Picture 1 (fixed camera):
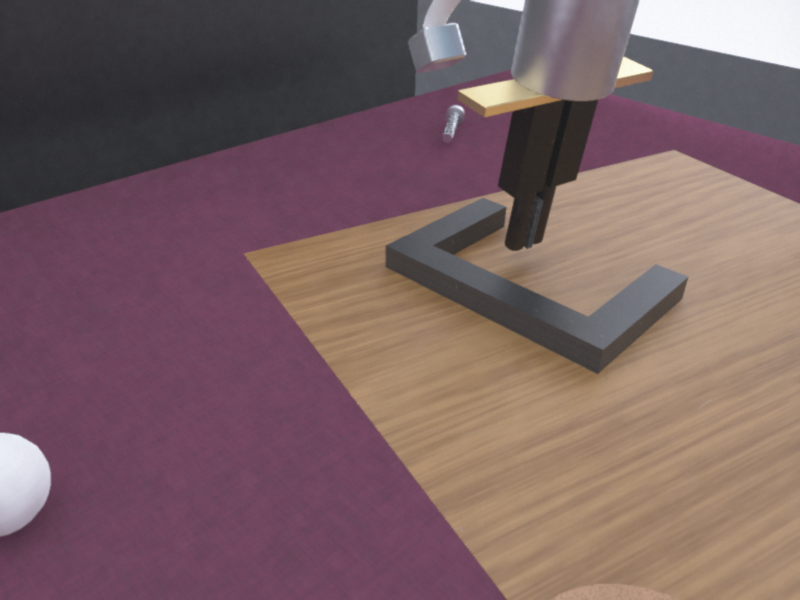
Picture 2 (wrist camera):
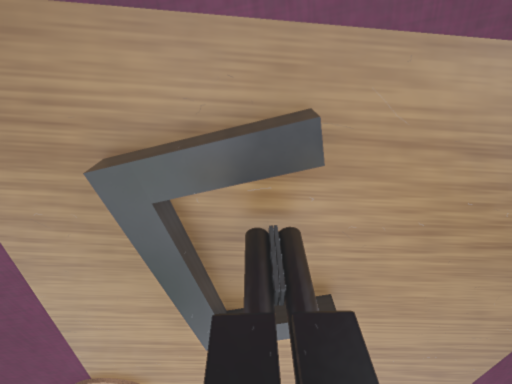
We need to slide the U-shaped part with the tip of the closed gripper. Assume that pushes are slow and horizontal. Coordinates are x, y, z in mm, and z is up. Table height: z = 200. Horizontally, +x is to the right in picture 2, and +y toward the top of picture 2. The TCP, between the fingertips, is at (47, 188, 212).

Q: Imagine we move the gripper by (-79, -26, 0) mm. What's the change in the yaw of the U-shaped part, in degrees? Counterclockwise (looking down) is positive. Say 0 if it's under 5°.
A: 20
